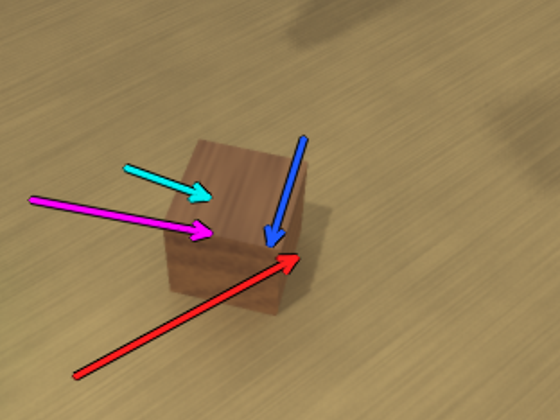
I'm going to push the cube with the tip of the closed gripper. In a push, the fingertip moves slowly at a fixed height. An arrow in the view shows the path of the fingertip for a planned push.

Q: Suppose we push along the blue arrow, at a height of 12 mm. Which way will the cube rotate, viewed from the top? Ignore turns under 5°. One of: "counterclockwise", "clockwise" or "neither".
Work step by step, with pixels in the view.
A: The push goes from (303, 138) to (270, 243).
In the view, it goes mostly down.
The center of mass is at (237, 227). Projected to the push's height, it's at (237, 233).
The push's line passes right of the center of mass.
Pushing down, right of the center of mass, turns it clockwise.
Answer: clockwise
